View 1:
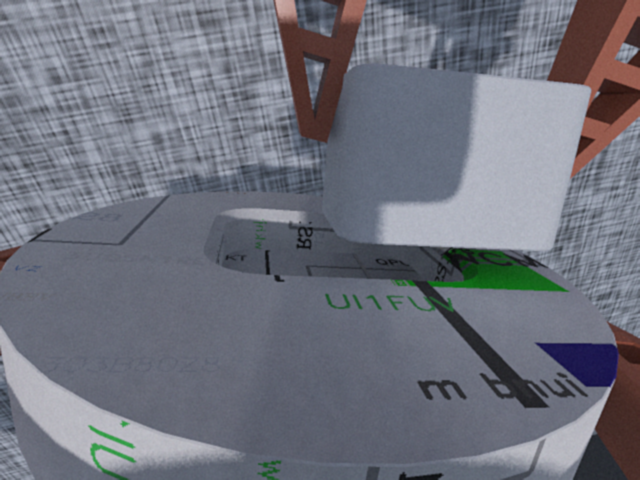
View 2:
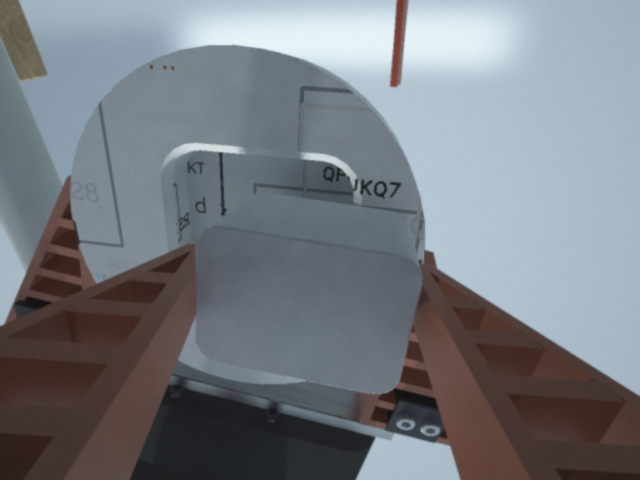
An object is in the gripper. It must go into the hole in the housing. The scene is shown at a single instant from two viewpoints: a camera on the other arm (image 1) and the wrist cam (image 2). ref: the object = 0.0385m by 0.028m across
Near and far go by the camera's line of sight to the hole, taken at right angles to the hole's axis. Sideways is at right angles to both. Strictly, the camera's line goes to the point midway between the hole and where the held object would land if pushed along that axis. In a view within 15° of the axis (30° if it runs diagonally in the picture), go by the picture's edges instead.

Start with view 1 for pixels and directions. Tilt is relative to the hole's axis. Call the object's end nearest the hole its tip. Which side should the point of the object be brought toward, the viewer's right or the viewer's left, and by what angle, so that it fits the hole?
The viewer's left, 3°
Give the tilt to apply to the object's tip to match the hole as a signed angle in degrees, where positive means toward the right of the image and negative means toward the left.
-3°
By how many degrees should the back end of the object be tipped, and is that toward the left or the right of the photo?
3°, toward the right.
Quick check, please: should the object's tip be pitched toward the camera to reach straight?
No
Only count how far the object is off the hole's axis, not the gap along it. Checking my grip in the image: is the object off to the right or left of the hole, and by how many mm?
Right, 17.0 mm
